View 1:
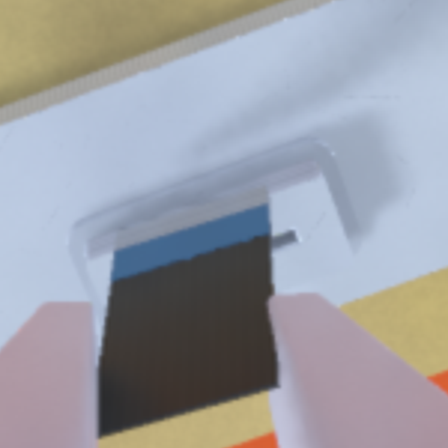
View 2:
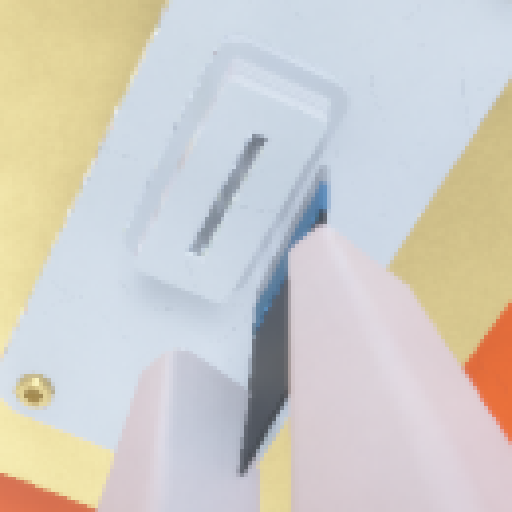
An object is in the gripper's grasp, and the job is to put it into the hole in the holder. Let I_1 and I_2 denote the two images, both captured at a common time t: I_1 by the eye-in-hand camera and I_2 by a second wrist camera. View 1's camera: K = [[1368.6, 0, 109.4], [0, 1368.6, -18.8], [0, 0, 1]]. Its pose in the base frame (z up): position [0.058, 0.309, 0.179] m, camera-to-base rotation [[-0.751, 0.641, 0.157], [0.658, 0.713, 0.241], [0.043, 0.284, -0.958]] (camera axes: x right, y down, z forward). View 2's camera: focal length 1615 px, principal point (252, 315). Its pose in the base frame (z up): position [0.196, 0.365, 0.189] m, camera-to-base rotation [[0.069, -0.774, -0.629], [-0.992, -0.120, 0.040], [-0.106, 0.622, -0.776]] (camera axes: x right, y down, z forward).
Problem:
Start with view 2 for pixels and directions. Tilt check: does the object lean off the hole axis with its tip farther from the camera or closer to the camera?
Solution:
Farther

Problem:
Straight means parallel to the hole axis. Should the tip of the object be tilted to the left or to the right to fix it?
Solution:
The tip should be tilted to the right.

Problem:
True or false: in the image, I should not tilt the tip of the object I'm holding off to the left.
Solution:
True

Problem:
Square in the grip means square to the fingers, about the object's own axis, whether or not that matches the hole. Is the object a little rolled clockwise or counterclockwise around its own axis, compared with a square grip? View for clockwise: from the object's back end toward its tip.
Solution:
Counterclockwise

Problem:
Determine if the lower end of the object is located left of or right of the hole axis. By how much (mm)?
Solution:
Right, 7.8 mm

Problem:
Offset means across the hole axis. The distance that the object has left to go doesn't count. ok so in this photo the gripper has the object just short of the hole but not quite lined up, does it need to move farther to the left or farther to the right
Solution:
farther to the left

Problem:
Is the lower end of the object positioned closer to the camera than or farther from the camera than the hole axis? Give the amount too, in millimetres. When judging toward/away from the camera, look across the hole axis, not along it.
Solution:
Farther, 1.5 mm

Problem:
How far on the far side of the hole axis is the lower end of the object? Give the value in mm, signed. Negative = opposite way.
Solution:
1.5
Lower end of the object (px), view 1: (192, 212)
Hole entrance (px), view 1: (220, 263)
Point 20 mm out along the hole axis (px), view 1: (245, 362)
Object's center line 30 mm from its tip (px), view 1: (184, 379)
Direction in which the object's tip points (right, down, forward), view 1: [0.08, -0.34, 0.94]
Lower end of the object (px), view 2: (292, 230)
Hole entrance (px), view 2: (226, 198)
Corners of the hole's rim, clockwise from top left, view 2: (253, 134), (266, 140), (200, 258), (188, 253)
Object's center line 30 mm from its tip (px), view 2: (280, 380)
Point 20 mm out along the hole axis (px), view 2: (202, 310)
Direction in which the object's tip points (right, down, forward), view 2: [0.06, -0.52, 0.85]
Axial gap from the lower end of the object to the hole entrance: 1.6 mm
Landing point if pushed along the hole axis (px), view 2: (293, 221)
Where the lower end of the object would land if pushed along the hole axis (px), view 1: (190, 205)
